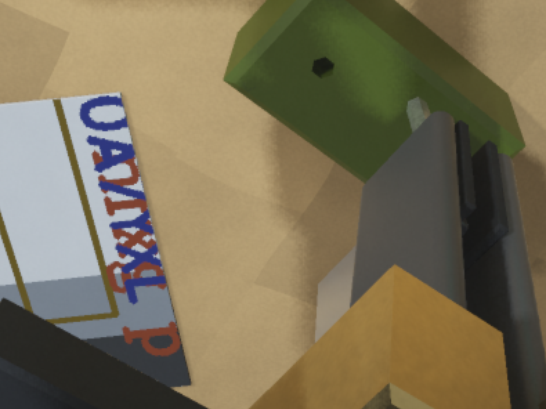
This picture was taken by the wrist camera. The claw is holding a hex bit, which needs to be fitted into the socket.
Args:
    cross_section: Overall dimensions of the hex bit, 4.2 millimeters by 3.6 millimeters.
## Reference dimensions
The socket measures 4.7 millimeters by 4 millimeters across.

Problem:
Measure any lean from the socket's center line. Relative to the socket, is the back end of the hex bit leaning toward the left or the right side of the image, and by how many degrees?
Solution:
Toward the right side, 4 degrees
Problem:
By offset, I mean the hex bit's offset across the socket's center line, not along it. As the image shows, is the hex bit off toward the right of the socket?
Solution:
Yes
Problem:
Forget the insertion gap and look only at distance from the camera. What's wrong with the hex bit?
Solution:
Too far from the camera.
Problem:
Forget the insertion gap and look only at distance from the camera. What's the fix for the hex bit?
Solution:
Move it toward the camera.
